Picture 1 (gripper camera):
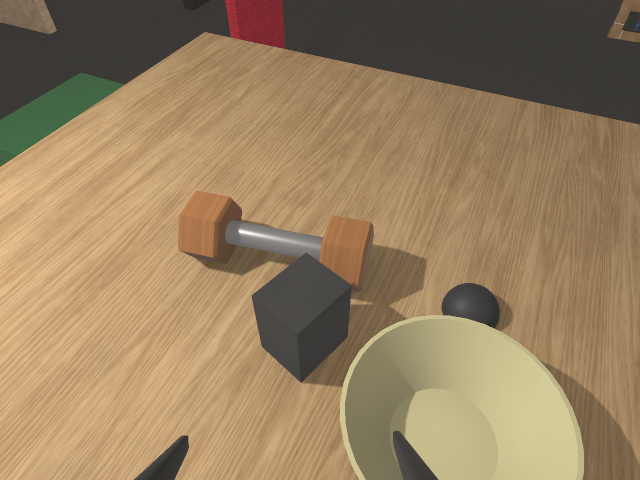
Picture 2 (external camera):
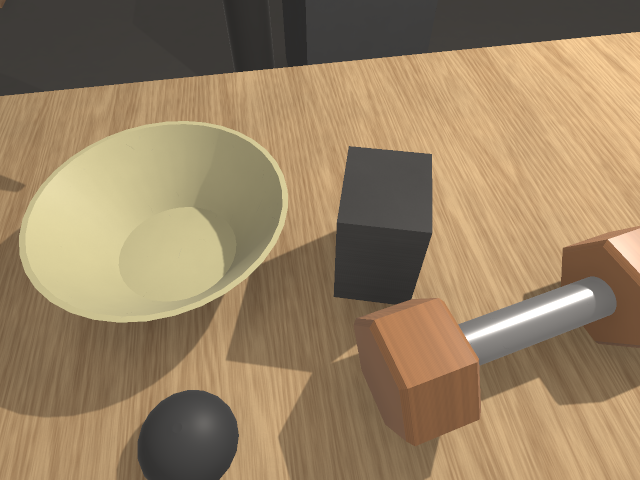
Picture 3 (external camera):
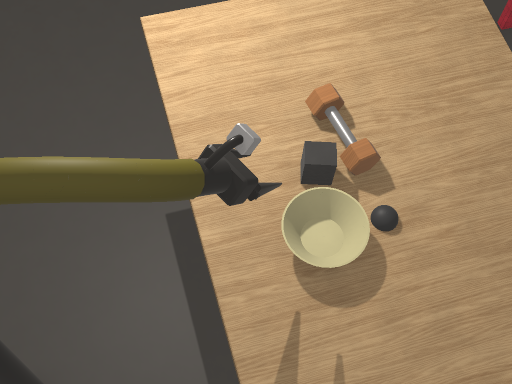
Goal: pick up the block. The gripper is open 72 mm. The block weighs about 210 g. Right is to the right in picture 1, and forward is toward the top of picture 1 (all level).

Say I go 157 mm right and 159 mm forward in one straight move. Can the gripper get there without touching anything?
Yes
